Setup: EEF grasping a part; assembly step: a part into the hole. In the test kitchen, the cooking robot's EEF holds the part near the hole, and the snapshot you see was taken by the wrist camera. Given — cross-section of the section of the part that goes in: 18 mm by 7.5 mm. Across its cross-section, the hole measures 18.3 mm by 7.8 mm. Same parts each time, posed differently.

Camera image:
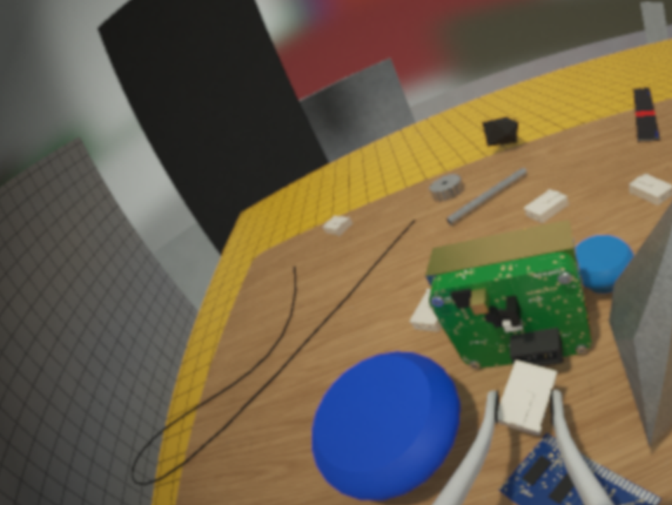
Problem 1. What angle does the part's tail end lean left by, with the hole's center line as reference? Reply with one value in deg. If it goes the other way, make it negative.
18

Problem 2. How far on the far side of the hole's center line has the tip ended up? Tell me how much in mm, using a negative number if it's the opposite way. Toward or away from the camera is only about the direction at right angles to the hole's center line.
-1.9

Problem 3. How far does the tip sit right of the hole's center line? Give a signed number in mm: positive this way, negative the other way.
-0.4

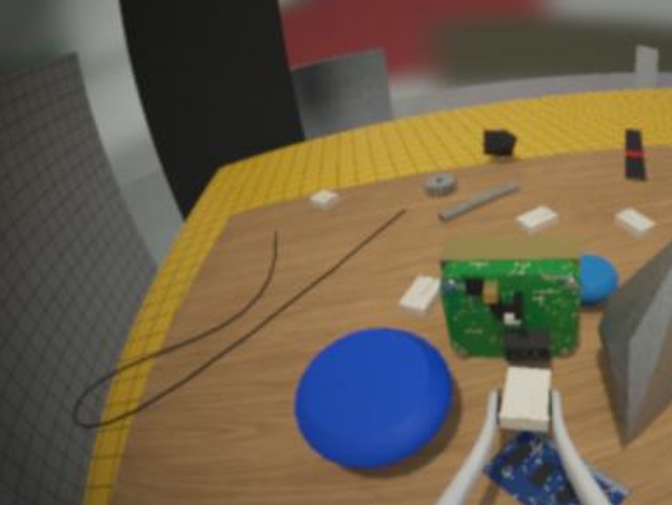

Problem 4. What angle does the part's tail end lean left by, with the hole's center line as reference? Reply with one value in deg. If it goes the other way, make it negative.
5

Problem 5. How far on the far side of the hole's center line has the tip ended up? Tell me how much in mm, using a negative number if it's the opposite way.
-7.8

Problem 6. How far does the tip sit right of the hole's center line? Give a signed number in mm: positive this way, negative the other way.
0.8

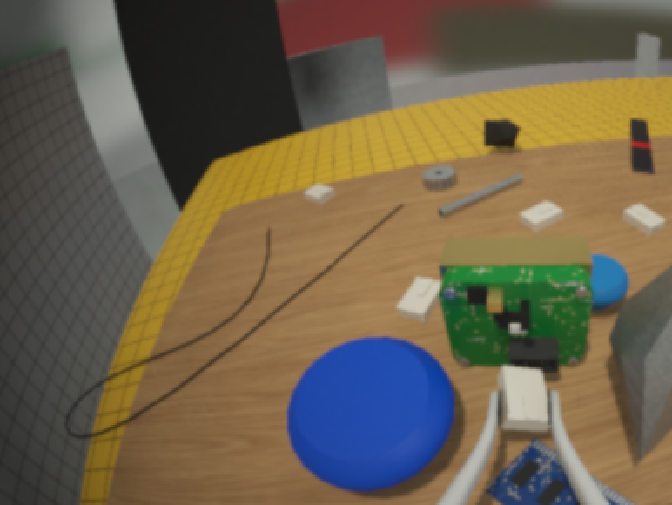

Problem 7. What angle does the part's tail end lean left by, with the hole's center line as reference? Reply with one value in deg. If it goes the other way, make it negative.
-8

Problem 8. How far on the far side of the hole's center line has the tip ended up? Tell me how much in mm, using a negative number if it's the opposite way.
-2.8

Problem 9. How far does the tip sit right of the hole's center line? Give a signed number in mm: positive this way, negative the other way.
-6.6

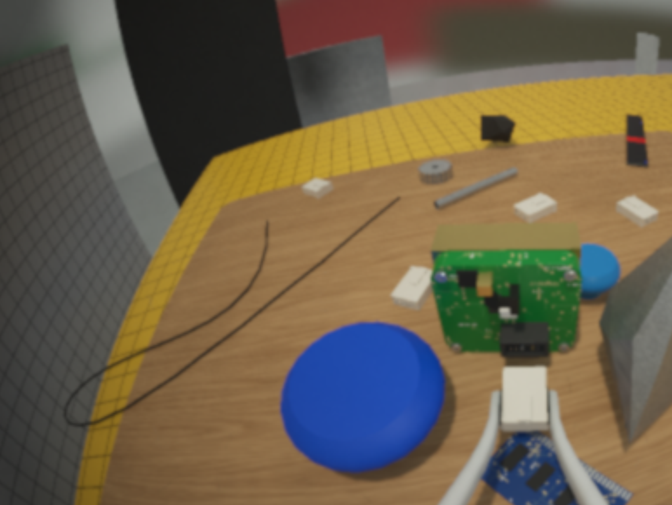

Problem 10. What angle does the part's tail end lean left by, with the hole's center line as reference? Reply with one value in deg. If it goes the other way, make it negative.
0

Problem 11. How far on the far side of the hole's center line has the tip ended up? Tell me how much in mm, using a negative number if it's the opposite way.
0.0

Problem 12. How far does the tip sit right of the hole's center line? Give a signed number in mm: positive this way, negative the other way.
0.0

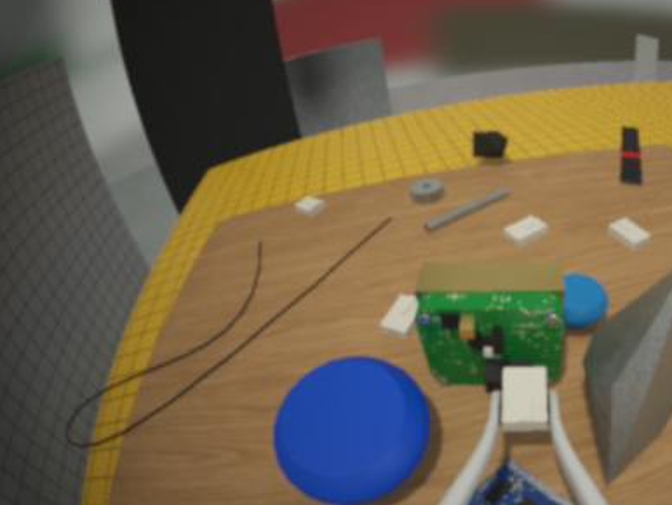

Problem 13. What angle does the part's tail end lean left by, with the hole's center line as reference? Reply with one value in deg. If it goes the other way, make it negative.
0

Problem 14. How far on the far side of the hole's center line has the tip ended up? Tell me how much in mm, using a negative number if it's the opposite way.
-13.6

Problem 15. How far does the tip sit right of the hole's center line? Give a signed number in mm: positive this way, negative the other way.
7.1

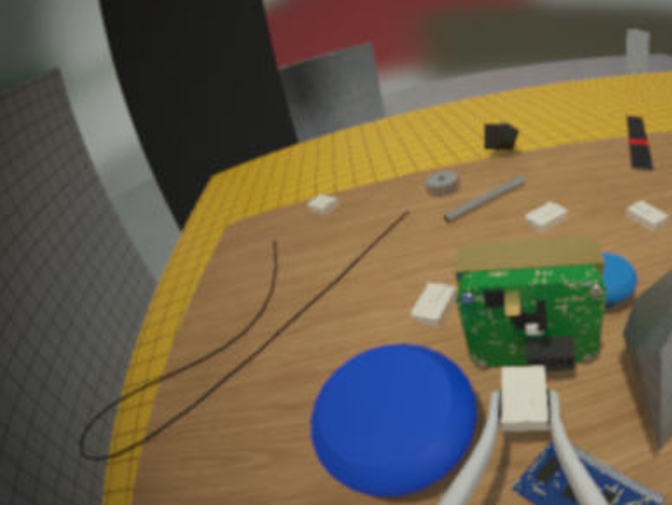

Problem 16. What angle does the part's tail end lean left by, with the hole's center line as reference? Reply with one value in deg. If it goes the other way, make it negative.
0

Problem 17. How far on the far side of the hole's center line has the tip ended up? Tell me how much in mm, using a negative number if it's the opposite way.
-7.6

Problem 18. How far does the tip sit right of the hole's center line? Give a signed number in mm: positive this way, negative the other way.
-13.0

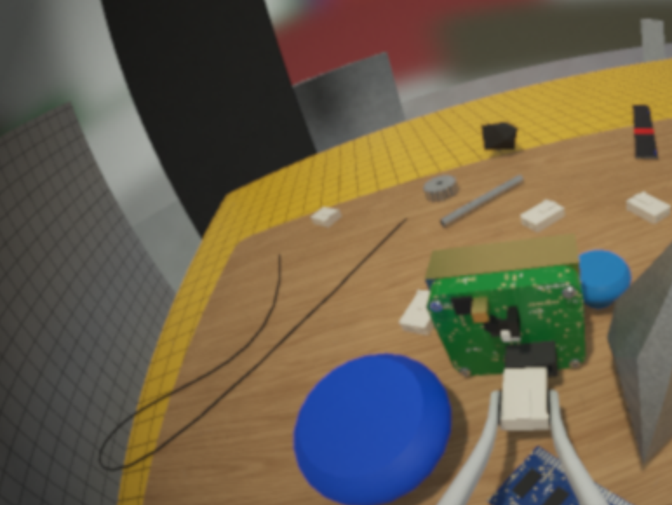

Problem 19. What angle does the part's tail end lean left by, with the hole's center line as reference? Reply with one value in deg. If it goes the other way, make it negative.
2

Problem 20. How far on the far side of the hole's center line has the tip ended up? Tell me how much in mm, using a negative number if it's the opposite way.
0.4

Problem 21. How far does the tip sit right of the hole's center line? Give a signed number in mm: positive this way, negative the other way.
-2.6

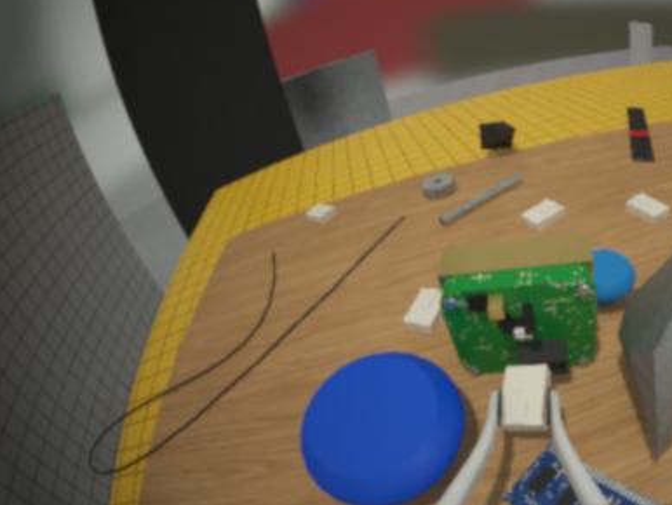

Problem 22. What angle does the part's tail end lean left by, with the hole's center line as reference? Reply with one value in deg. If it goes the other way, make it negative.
8

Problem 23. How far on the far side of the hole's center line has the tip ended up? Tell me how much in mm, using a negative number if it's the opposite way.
-3.5

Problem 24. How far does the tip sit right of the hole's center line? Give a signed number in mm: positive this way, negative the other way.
-6.5
